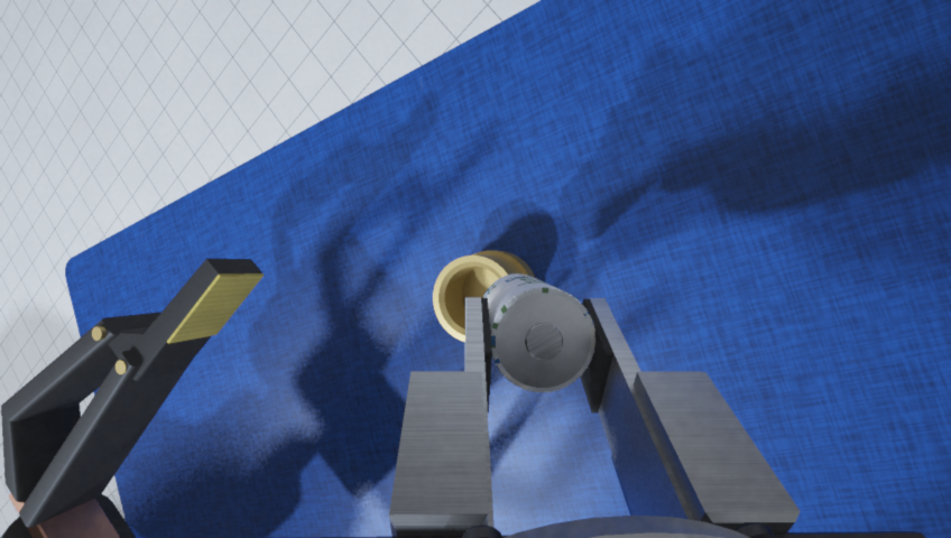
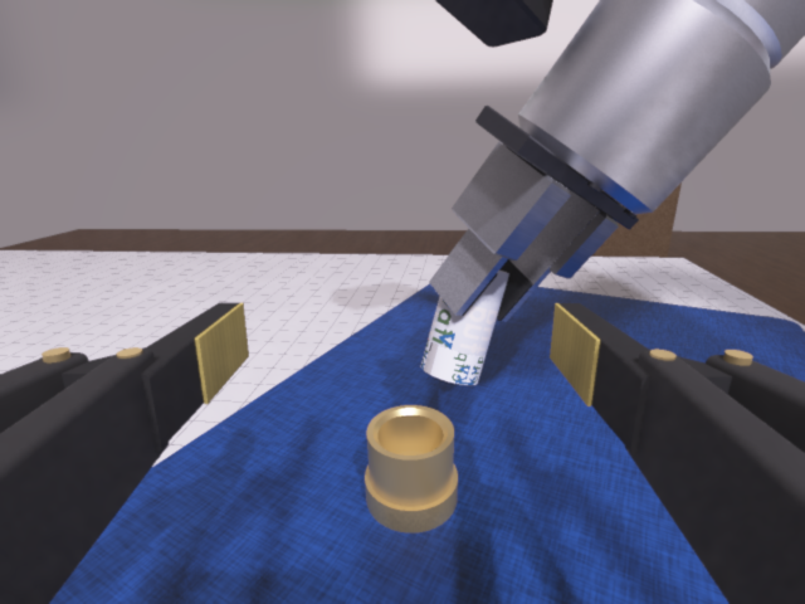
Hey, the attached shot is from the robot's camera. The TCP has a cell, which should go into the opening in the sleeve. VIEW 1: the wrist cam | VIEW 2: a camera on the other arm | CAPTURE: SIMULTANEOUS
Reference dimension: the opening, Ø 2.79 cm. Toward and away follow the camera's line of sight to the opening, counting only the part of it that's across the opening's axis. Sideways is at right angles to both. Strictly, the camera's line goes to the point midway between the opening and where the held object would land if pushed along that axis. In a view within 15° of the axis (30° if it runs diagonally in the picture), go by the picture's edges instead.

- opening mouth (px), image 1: (472, 299)
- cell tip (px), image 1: (517, 309)
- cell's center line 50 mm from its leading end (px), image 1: (543, 340)
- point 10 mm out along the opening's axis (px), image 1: (464, 302)
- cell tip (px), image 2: (448, 374)
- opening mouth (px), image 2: (410, 430)
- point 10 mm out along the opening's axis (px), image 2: (409, 410)
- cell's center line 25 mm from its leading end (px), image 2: (464, 320)
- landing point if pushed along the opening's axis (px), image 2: (448, 408)
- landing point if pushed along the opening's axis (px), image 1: (527, 303)
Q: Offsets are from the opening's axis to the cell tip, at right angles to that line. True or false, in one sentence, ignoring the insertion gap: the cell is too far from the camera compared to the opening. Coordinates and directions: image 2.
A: True, it is too far from the camera.
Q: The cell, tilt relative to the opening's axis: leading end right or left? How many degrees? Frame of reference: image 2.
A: left, 15 degrees
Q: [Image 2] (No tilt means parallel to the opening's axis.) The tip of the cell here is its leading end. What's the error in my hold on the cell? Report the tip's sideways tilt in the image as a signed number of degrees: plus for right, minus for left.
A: -15°
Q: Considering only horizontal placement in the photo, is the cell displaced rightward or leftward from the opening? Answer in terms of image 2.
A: It's displaced rightward.
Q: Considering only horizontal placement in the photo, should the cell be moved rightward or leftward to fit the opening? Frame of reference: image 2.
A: It should be moved leftward.
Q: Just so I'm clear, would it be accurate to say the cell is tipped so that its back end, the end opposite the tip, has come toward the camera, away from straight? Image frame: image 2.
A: No
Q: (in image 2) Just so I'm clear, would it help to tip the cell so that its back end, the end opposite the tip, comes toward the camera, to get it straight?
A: Yes
